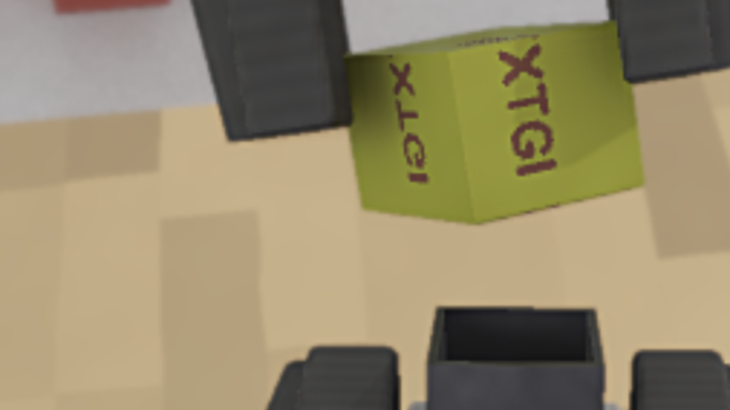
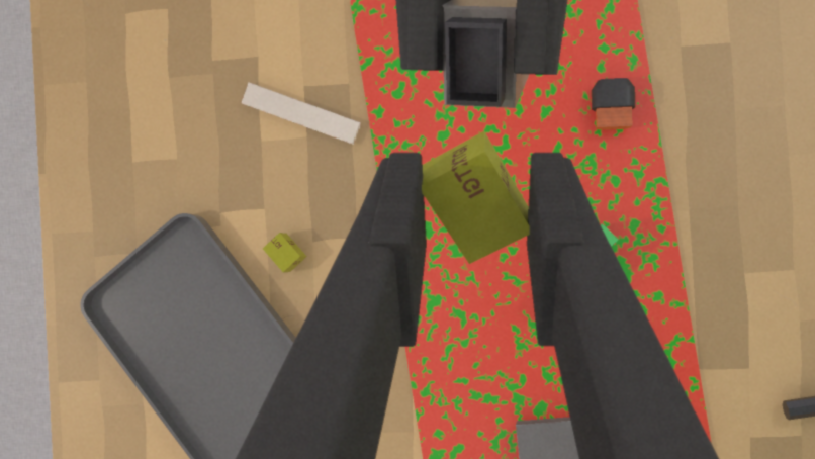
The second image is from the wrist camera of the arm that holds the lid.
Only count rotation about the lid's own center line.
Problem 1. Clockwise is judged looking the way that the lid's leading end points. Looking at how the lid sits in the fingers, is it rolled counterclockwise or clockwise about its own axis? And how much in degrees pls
Counterclockwise, 30°

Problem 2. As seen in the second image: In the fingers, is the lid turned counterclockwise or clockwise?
Counterclockwise
